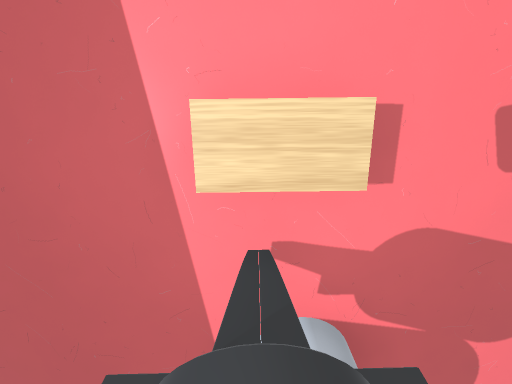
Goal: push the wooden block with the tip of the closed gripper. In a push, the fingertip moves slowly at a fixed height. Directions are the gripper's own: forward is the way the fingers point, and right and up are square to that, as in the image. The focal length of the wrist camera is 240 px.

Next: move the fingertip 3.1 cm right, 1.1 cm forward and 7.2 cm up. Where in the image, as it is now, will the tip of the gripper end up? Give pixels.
(316, 126)

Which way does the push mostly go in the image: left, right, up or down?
up

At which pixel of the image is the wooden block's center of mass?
(279, 145)

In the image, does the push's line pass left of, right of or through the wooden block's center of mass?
Right of it

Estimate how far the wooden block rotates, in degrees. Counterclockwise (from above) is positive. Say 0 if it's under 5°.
34
